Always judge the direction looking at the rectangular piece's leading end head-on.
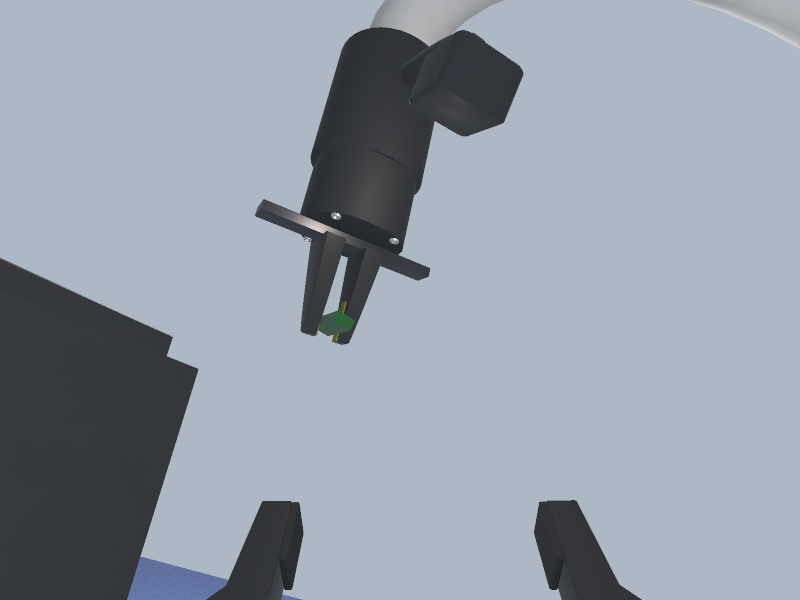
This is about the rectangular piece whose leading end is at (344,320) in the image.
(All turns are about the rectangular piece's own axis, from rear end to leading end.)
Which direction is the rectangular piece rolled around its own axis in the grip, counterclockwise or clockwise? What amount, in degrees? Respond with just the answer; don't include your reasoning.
clockwise, 15°
